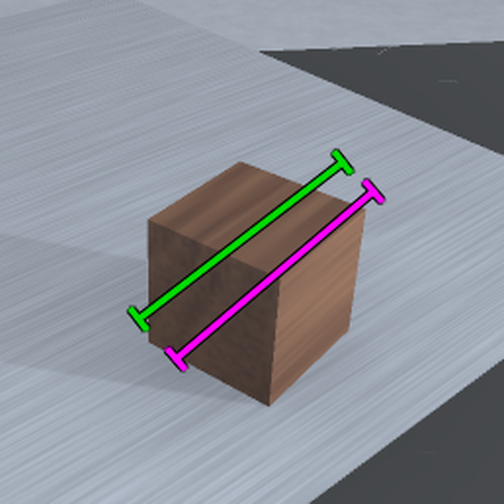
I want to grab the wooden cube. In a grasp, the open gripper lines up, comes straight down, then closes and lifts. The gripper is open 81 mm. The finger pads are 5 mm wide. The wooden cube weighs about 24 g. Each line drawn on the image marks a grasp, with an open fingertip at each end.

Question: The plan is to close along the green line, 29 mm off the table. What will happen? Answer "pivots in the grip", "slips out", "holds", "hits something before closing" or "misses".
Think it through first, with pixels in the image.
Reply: Open fingertips: (138, 319) and (342, 162)
Way in: clear.
The fingers overlap it by 5 mm from their tips.
Width at the pads: 33 mm
Once gripped, the pads press on it head-on.
Weight: about 24 g
Center of mass: (253, 277), 1 mm horizontally from the middle of where it's gripped
The pads can hold that.
Answer: holds
